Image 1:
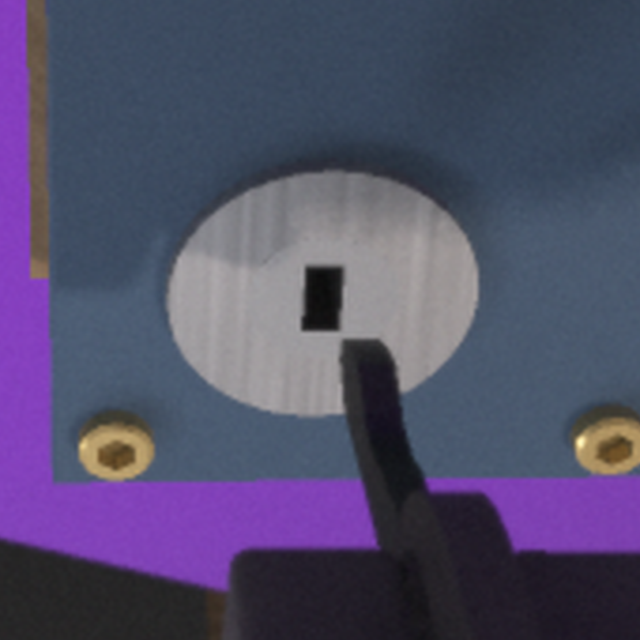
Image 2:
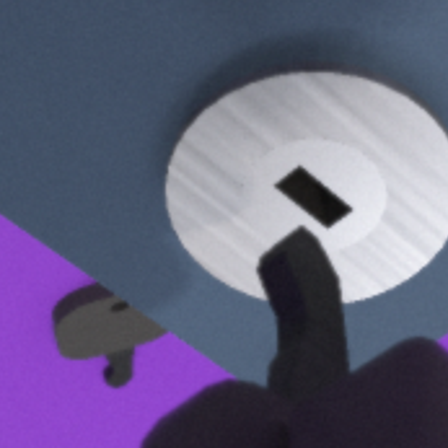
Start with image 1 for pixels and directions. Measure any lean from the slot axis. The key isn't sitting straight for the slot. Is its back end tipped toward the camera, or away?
Away

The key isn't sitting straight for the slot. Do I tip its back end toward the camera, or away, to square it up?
Toward

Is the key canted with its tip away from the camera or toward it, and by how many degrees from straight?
Tip toward the camera, 2°

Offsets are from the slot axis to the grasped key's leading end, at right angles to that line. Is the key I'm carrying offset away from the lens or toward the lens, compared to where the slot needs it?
It's offset toward the lens.

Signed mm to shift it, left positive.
1.9 mm

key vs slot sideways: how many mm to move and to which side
1.9 mm, left
